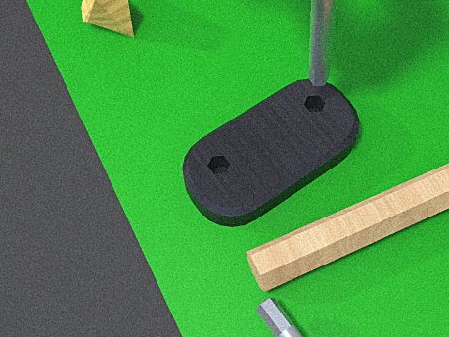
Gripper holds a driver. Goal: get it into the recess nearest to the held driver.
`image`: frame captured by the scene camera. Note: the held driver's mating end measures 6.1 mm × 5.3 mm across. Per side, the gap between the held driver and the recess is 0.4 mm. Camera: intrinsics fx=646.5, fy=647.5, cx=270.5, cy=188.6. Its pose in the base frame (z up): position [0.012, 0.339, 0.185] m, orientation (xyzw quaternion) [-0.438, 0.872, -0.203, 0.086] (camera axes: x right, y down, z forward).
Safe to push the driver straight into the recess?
Not yet. Tilt the driver's upper end 3° right and 7° away from the camera, pivoting on its tip. Twist it 6° counterclockwise, as seen from its upper end. Then guide it straight in.

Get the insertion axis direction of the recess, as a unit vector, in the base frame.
[0.00, 0.00, -1.00]

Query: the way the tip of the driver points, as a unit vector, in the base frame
[0.05, -0.12, -0.99]

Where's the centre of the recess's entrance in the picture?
(314, 103)

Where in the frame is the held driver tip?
(318, 78)

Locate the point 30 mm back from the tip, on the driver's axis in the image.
(322, 22)

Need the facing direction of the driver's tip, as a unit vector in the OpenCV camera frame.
[0.04, 0.32, 0.95]

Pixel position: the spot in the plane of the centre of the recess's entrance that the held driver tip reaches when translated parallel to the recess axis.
(314, 102)
